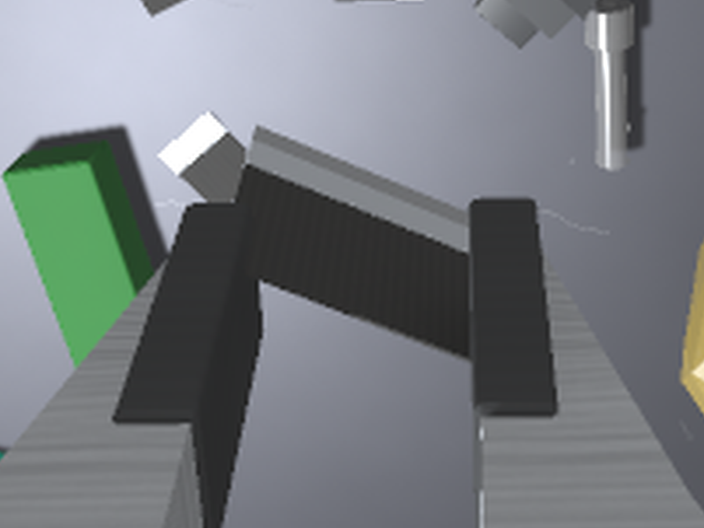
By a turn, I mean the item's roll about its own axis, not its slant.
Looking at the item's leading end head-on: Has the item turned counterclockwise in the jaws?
Yes
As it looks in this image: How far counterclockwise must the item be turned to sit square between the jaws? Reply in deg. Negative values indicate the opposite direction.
+26
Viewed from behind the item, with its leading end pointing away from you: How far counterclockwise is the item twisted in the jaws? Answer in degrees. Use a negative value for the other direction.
-26
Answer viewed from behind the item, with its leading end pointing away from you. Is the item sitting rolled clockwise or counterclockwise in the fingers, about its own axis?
Clockwise
